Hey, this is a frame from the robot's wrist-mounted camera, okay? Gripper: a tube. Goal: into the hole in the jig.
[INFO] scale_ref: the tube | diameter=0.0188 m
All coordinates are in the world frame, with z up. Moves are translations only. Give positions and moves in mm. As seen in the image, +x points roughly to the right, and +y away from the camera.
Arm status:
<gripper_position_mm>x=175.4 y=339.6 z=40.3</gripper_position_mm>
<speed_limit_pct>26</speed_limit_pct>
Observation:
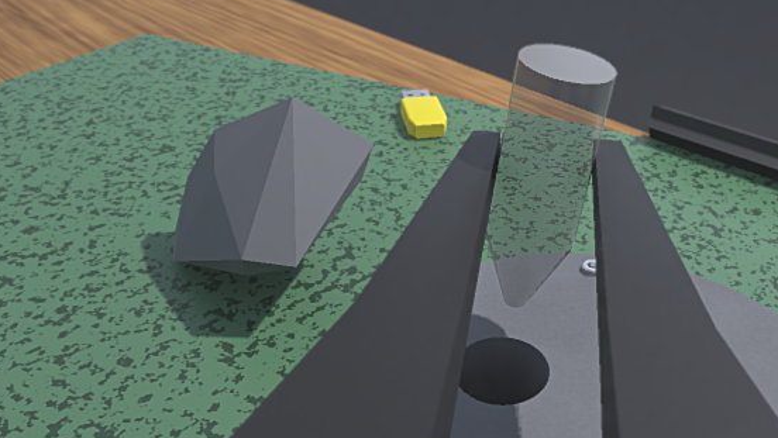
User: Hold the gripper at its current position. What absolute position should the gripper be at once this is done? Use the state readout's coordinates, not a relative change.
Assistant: x=175.4 y=339.6 z=40.3
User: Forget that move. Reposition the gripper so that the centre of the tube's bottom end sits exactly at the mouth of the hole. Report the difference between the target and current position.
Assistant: x=-3.2 y=-12.1 z=-7.5
